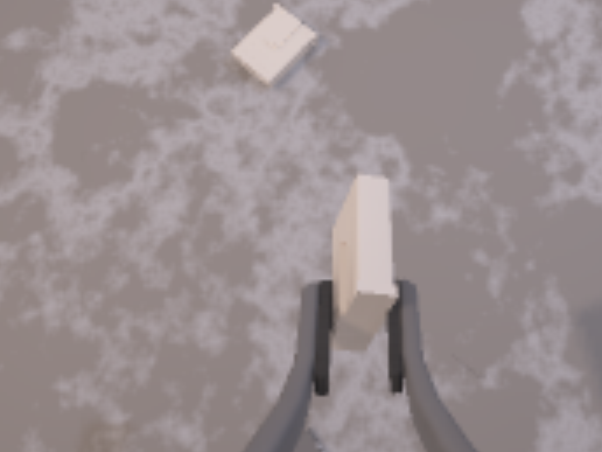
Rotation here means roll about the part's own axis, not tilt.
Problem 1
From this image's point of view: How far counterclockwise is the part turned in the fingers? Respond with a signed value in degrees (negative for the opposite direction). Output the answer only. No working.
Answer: -17
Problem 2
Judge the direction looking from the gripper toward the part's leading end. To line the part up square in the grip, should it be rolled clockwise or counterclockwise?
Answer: counterclockwise
